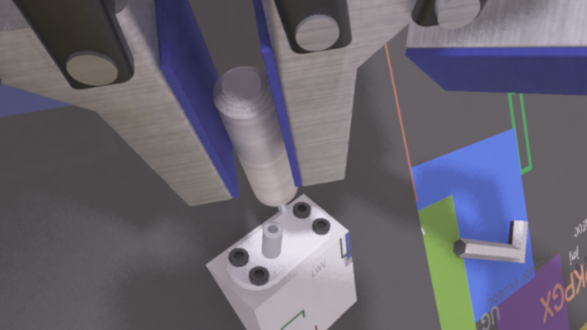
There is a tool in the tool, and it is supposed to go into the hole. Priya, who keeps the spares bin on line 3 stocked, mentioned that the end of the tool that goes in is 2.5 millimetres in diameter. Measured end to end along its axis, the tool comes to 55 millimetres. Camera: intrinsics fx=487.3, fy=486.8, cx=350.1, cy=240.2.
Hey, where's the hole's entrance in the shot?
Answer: [272, 228]
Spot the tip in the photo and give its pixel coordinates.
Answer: [284, 213]
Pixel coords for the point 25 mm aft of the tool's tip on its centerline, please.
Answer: [270, 169]
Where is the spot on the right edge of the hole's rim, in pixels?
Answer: [278, 229]
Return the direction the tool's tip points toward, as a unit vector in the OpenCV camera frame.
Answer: [0.00, 0.33, 0.95]
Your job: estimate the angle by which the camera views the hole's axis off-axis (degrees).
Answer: 35
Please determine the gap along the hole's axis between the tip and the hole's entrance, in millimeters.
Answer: 6.4
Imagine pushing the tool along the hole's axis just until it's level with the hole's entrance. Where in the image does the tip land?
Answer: [283, 226]
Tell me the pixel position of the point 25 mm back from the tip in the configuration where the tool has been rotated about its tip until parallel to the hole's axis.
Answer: [291, 146]
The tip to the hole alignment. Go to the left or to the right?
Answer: Left
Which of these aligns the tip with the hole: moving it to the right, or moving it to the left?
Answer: Left
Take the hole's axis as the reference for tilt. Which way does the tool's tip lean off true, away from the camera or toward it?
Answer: Away
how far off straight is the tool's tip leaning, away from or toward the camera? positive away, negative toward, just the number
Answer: +16°
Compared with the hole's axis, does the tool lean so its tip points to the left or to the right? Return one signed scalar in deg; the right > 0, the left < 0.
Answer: +10
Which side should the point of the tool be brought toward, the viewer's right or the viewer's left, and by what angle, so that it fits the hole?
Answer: The viewer's left, 10°
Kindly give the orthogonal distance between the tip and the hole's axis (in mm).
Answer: 2.9
